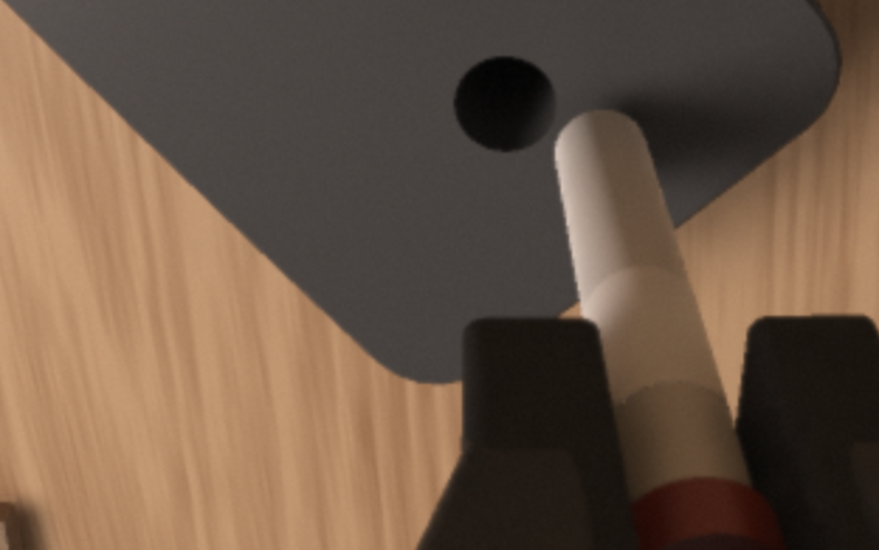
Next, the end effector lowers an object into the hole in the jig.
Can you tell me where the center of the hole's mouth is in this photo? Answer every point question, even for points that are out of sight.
[505, 104]
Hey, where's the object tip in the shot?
[599, 147]
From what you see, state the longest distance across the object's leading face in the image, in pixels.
82 px
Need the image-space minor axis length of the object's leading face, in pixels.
74 px
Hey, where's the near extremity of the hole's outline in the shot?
[504, 56]
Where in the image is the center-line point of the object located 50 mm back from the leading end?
[680, 485]
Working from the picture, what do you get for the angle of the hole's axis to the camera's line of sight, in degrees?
22°
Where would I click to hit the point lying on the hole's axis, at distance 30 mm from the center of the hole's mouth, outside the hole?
[492, 256]
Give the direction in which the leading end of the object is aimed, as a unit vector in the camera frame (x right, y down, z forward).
[0.00, -0.44, 0.90]
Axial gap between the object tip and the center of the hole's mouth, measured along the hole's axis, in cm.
0.3 cm
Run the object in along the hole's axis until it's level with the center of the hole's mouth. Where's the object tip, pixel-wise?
[599, 135]
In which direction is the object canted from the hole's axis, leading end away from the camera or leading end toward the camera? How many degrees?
toward, 1°
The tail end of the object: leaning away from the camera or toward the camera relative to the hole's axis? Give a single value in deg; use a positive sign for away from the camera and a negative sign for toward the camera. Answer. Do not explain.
1
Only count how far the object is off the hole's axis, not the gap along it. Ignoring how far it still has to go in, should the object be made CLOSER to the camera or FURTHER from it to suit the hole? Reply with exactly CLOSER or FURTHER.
CLOSER
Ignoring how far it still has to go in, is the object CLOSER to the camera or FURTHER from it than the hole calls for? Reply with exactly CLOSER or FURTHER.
FURTHER
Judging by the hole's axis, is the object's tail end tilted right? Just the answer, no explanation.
yes
